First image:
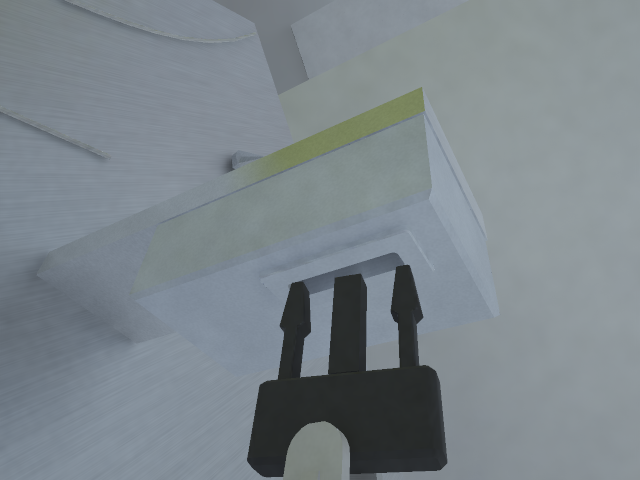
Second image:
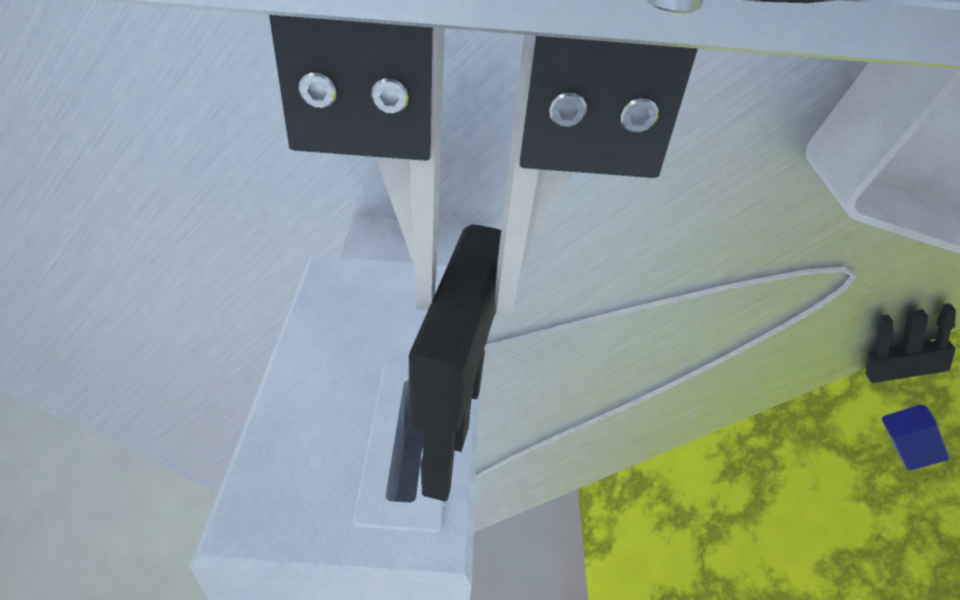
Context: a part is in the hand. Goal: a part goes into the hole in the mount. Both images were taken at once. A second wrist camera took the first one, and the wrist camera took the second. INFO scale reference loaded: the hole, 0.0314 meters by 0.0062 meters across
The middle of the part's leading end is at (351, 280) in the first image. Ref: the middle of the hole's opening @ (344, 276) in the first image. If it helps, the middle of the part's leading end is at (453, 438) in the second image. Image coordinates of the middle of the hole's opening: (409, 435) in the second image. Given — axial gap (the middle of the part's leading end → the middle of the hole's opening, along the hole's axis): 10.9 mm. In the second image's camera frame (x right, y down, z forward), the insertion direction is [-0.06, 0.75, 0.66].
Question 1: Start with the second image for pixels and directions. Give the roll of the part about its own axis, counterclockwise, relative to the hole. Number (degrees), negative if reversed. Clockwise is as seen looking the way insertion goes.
-11.2
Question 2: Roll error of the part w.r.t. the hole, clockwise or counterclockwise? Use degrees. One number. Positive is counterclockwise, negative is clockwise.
-11.2
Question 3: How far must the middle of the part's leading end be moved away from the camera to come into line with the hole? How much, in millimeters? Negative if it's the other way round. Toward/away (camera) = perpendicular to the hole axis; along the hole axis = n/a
8
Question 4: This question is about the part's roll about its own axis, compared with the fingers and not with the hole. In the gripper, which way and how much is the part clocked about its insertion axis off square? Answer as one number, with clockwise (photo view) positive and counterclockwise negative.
11.2°
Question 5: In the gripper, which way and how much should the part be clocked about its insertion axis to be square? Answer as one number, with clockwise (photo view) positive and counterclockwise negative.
-11.2°
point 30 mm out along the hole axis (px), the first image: (338, 385)
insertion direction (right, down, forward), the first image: [0.07, -0.73, 0.68]
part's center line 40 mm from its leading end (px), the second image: (464, 285)
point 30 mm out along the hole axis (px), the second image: (408, 340)
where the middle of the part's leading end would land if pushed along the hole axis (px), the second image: (450, 468)
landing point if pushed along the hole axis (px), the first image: (352, 244)
